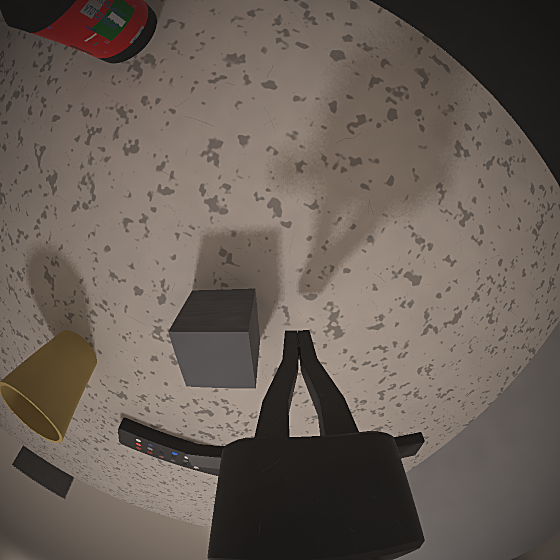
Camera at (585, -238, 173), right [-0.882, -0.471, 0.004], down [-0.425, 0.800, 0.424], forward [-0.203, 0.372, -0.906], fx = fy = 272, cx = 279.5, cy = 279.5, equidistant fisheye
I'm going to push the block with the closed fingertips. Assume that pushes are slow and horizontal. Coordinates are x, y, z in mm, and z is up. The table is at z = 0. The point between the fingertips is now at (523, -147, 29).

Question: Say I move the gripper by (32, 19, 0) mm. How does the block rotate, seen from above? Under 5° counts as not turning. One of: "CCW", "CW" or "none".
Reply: none
